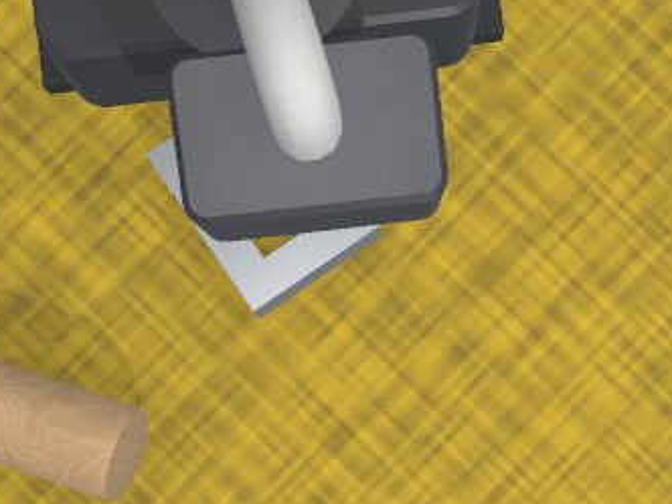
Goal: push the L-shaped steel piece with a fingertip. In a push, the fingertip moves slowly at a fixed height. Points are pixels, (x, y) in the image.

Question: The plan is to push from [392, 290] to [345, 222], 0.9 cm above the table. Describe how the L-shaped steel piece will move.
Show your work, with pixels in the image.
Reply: In the image, it goes mostly up.
The center of mass is at [257, 235].
The push's line passes right of the center of mass.
Pushing up, right of the center of mass, turns it counterclockwise.
Answer: It slides, and turns counterclockwise by about 15° (seen from above).
